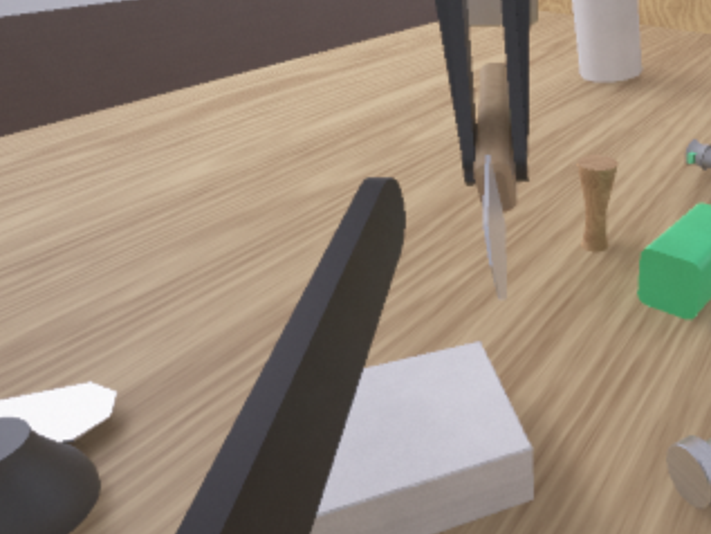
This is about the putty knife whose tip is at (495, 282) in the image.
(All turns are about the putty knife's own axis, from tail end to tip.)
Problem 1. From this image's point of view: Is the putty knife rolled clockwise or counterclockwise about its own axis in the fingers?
Counterclockwise
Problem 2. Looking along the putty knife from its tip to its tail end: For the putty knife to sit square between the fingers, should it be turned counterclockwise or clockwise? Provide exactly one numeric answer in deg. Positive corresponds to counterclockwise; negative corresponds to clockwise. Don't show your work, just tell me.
-4.9
